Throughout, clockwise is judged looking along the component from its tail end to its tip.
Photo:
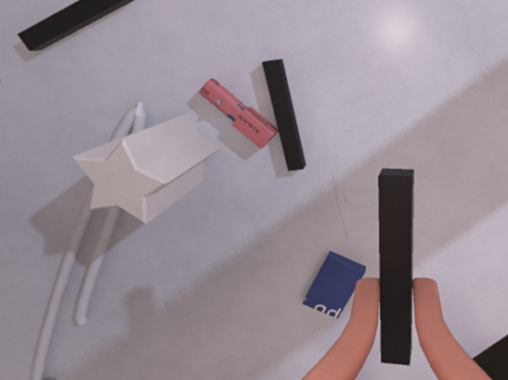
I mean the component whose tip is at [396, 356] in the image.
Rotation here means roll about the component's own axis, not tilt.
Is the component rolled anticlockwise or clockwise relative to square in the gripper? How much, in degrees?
7° clockwise

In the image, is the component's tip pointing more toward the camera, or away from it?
away
